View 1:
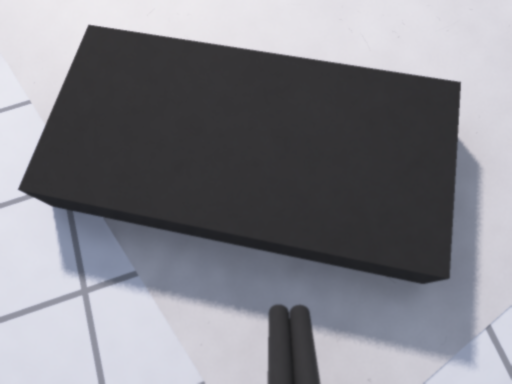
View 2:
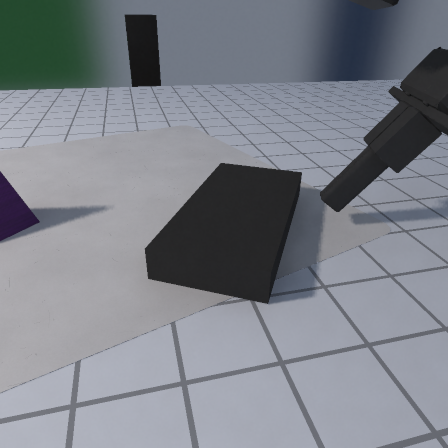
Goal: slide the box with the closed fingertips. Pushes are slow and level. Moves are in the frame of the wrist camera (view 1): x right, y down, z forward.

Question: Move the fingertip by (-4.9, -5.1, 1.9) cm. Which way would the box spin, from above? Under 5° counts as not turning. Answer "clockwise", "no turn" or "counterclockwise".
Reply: clockwise
